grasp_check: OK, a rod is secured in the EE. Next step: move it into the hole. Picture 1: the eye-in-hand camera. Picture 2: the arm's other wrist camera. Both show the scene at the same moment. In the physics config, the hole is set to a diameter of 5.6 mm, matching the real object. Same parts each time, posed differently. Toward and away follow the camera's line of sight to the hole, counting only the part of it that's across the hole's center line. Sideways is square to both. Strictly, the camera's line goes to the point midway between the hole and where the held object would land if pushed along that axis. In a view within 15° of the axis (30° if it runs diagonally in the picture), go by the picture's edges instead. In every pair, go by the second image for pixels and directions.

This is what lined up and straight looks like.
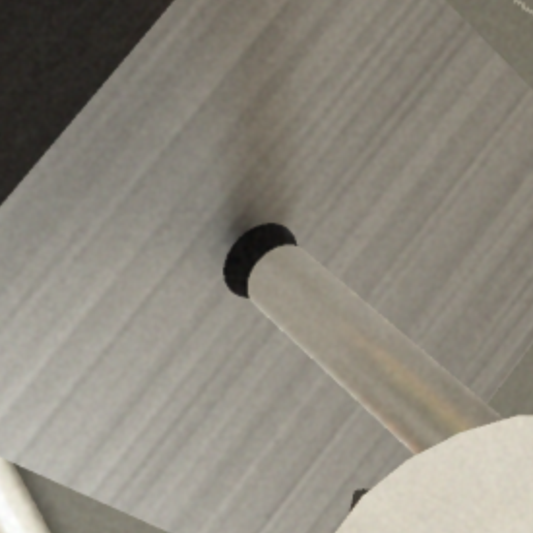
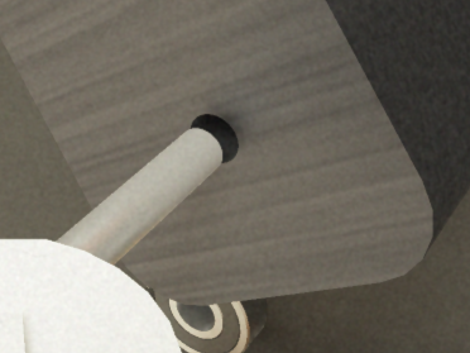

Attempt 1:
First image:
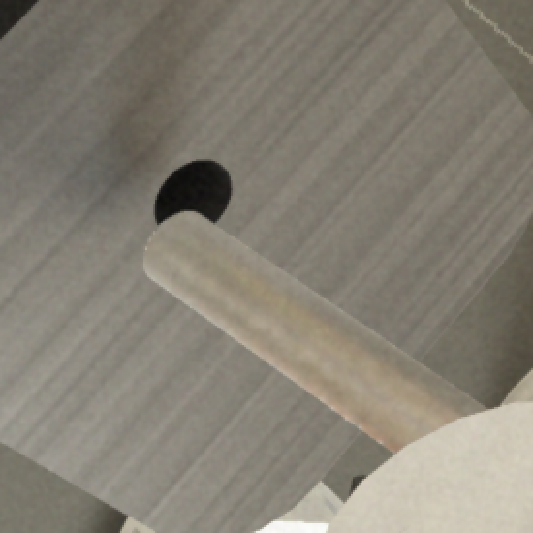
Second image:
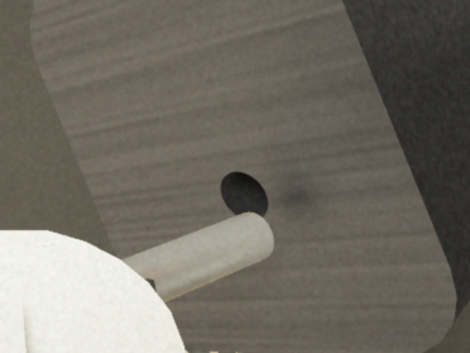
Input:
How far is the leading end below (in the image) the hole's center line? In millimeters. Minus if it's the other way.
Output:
3.6
